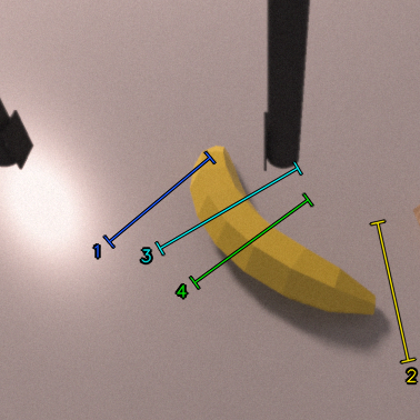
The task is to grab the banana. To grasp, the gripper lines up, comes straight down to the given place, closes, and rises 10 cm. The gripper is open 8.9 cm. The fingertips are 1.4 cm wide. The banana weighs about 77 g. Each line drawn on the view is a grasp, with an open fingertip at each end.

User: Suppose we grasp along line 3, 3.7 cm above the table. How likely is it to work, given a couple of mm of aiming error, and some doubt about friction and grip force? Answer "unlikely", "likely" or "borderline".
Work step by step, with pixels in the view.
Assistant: Open fingertips: [159, 248] and [297, 168]
Way in: clear.
Between the pads: nothing. They close 0.9 cm short of it.
Answer: unlikely
